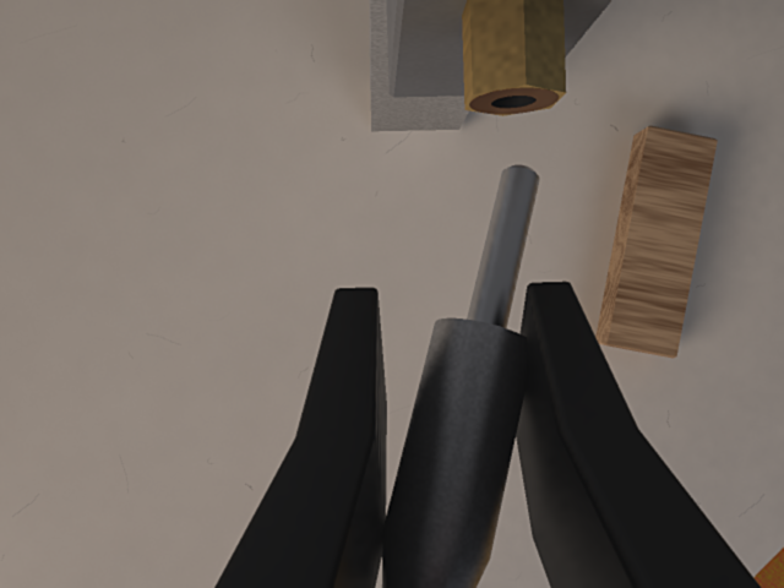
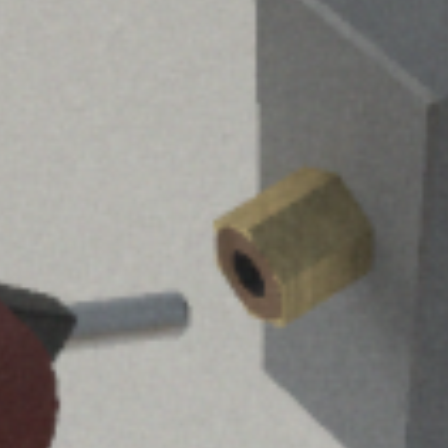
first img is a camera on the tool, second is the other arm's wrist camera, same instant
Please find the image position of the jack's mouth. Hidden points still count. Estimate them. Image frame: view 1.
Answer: (513, 101)
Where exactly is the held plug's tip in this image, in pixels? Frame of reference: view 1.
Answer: (521, 171)
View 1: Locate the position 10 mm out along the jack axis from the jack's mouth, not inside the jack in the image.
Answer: (516, 196)
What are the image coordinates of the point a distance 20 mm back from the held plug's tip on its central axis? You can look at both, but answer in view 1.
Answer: (479, 354)
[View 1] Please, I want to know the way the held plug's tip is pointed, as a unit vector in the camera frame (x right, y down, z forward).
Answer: [0.26, -0.93, 0.25]
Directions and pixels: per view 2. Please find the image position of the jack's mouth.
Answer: (248, 274)
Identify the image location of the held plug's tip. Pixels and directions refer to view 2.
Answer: (183, 312)
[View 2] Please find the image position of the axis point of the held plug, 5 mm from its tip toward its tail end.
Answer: (130, 319)
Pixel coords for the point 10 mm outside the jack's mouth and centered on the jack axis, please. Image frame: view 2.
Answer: (159, 330)
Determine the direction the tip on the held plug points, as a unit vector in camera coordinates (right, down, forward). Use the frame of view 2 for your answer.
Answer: [0.90, -0.17, 0.40]
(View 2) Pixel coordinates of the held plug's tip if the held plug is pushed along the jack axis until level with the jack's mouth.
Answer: (251, 270)
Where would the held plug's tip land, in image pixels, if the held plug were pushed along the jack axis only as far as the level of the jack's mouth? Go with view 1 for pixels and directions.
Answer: (519, 99)
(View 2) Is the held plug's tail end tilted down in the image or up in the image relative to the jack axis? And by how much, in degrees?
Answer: 22° up
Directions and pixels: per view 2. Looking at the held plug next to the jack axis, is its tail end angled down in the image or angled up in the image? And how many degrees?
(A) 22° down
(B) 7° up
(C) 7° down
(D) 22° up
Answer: D
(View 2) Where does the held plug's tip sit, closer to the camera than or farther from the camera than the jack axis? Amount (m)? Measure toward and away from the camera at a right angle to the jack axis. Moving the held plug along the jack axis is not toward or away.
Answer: 0.0010 m closer
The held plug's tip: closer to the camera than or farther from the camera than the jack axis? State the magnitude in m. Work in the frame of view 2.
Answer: 0.0010 m closer
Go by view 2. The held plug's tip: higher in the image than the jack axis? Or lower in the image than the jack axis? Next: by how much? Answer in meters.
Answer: 0.0001 m higher
